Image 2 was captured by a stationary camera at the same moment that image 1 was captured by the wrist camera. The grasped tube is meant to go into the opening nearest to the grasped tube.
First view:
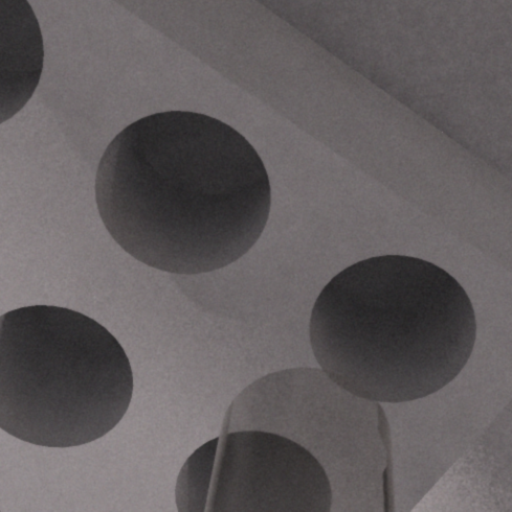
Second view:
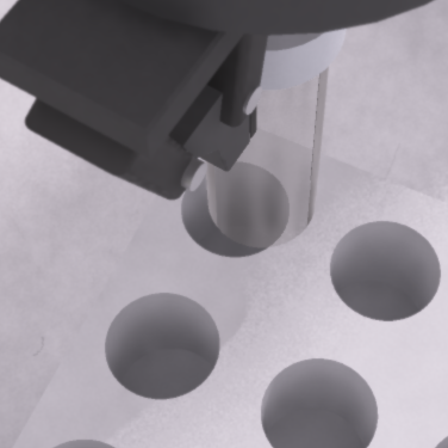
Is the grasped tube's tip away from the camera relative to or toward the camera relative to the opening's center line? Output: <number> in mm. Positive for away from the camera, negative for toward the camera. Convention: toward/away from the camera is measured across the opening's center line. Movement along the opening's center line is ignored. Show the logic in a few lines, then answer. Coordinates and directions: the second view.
The second view: tip at (261, 201), opening at (235, 208)
The first view: tip at (306, 437), opening at (392, 330)
Let g be the gap along the axis, d the offset away from the second view's camera, and s the offset to the right in the second view
s ≈ 5.6 mm
In the second view it looks 1.2 mm out along the axis: 0.48 g + 0.88 d - 0.02 s = 1.2
In the first view it looks -11.9 mm across the axis (right is positive): 0.97 d - 0.25 s = -11.9
Solving: g = 22.6 mm, d = -10.8 mm
Answer: -10.8

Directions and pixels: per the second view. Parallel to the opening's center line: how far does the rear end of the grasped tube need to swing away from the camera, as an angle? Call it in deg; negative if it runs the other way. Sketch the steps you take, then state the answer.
If it were straight, the grasped tube would be seen about 29° from end-on
It's seen about 29° from end-on
Its rear end leans 29 - 29 = 0°
Answer: 0
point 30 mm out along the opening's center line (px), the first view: (399, 448)
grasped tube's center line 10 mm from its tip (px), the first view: (302, 484)
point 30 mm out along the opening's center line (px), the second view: (234, 136)
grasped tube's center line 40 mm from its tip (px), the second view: (263, 90)
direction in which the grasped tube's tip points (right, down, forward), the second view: [-0.02, 0.45, 0.89]
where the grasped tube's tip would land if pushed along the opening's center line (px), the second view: (260, 252)
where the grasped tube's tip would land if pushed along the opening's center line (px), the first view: (312, 351)
